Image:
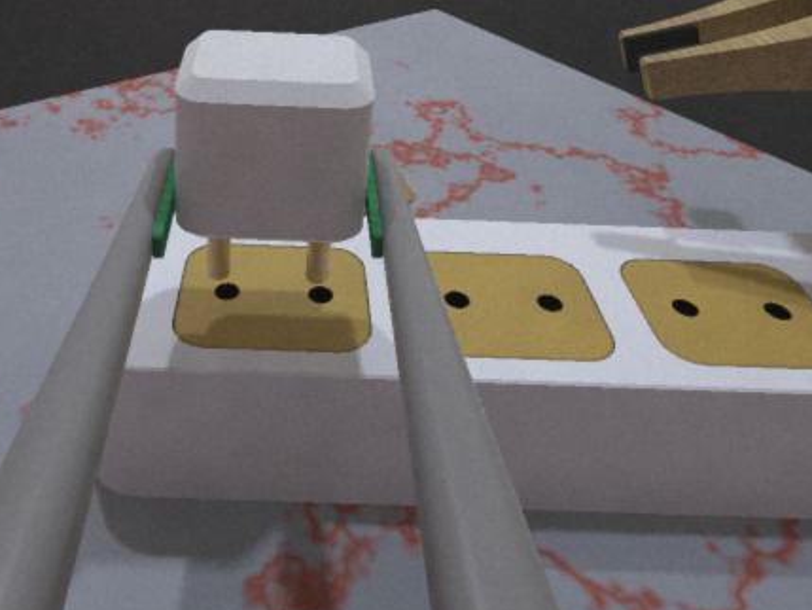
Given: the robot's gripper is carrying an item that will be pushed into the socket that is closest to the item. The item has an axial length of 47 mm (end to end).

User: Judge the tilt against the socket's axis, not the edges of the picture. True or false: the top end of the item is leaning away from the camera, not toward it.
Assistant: False
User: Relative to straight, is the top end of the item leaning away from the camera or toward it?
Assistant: It leans 4 degrees toward the camera.
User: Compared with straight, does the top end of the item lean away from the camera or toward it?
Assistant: toward
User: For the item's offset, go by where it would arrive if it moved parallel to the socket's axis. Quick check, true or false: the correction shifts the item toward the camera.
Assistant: False
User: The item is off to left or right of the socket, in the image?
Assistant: Left
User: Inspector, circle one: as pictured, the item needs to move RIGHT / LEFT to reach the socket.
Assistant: Right
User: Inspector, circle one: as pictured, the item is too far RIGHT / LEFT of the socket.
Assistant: Left
